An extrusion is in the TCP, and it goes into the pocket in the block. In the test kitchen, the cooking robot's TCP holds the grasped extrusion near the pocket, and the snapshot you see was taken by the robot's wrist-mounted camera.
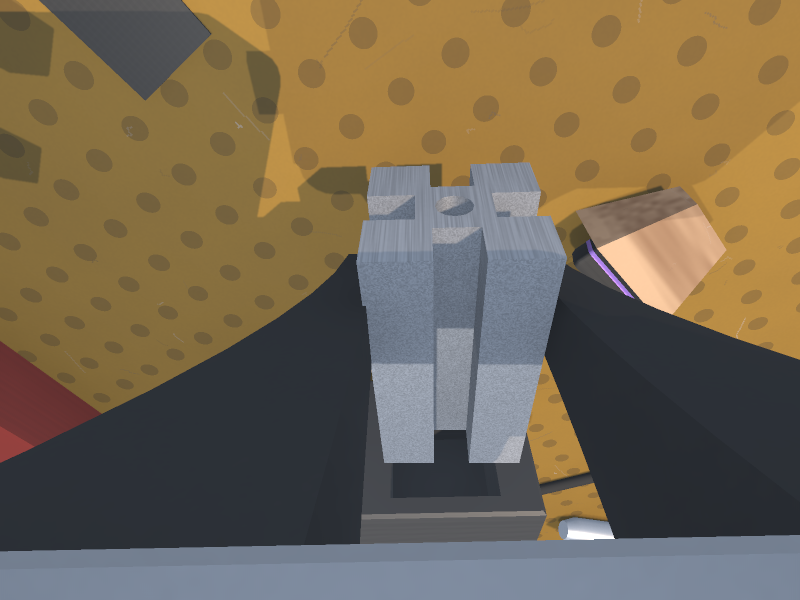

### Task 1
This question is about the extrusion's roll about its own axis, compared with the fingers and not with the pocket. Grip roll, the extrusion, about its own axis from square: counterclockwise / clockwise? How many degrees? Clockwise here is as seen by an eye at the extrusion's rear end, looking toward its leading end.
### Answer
2° clockwise
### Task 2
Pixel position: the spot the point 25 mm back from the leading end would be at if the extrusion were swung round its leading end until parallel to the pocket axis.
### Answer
[453, 335]
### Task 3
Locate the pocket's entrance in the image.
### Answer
[441, 447]
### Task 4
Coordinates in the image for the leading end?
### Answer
[448, 406]
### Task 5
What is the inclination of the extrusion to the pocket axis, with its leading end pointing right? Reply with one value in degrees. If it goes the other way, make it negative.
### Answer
1
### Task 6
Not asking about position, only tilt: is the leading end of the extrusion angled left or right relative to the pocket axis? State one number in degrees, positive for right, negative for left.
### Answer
1
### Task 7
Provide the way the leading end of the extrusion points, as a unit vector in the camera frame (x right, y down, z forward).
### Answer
[0.05, 0.75, 0.66]
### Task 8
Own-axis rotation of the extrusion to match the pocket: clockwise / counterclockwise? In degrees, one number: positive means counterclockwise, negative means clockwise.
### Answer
2
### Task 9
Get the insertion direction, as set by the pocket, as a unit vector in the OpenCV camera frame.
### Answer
[0.02, 0.76, 0.66]
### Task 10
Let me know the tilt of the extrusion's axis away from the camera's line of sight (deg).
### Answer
35
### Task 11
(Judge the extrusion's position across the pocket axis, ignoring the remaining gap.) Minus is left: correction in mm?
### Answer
-1.0 mm
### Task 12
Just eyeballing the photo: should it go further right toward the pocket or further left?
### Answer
It should go further left.
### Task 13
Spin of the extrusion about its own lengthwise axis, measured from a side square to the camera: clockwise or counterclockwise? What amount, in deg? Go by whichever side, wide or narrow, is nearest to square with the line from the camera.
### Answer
4° counterclockwise
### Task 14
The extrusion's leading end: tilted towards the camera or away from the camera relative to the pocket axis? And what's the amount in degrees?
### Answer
1° away
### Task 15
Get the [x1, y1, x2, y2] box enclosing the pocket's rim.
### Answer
[390, 404, 500, 498]
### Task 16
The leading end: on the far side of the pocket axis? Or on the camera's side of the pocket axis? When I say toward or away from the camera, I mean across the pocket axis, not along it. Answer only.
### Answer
camera's side
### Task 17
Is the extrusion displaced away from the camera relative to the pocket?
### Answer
No
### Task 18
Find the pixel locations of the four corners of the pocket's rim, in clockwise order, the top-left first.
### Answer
[391, 406], [485, 404], [500, 495], [390, 498]
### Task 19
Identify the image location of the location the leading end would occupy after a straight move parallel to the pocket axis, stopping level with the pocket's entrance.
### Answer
[443, 468]
